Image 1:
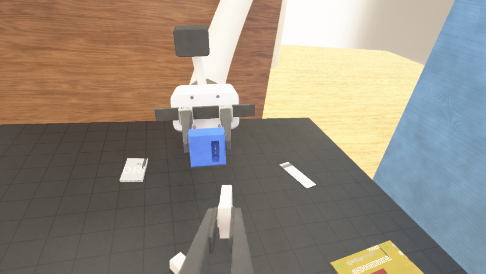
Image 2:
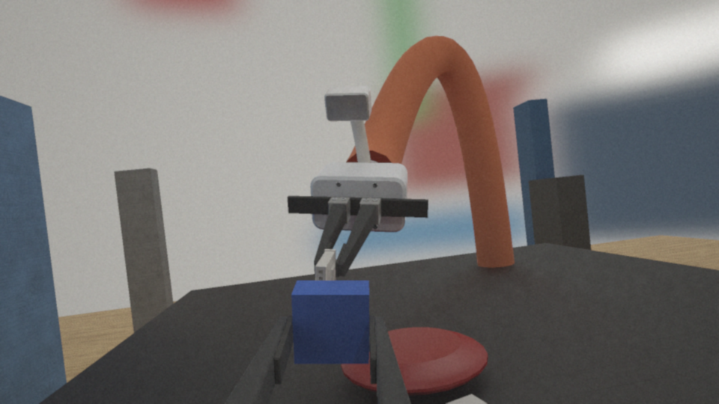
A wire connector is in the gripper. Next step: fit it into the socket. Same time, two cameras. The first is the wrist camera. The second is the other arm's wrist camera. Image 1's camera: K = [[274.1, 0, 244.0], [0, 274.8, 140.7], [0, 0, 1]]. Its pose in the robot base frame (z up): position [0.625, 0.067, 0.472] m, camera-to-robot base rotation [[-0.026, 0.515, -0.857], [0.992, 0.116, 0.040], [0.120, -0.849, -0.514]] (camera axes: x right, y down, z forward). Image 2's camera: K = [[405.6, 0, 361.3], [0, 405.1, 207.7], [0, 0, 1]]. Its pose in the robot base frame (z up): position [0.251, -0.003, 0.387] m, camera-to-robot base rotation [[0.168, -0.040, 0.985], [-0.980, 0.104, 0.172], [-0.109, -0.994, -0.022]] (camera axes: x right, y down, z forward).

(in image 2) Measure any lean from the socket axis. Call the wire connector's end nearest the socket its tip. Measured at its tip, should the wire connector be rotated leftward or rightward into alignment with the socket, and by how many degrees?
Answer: Rightward, 7°

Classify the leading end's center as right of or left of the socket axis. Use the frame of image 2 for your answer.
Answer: left

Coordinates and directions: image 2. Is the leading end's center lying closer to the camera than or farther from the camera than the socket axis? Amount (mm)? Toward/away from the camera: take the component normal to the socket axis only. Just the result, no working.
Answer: farther, 11.0 mm

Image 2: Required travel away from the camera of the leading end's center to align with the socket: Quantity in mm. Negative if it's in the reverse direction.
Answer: -11.0

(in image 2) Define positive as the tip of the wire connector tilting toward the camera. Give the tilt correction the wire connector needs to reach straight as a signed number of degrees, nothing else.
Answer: 2

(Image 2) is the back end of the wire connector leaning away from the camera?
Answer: no
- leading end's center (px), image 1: (227, 197)
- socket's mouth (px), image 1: (215, 151)
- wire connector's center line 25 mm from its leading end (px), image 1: (225, 219)
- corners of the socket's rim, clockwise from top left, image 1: (210, 141), (219, 140), (220, 161), (212, 162)
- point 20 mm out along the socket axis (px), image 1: (216, 161)
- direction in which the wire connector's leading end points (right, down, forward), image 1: [-0.01, -0.34, 0.94]
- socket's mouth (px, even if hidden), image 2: (318, 314)
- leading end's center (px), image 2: (321, 282)
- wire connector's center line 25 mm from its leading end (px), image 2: (329, 266)
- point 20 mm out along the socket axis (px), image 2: (322, 295)
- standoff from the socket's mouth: 59.7 mm
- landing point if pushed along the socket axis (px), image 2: (308, 334)
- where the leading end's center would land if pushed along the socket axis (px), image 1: (221, 161)
